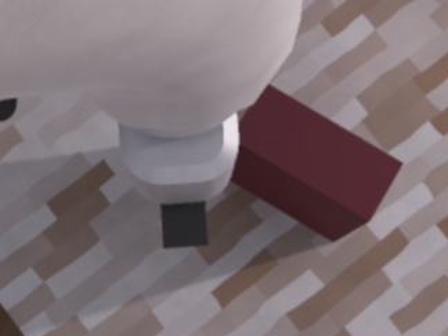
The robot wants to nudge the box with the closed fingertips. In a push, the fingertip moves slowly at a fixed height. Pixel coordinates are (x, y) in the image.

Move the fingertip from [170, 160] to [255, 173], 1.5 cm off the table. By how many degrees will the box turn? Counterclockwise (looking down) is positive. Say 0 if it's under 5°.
0

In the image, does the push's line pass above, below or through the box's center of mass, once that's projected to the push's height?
Through it

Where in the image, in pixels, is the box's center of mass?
[302, 170]
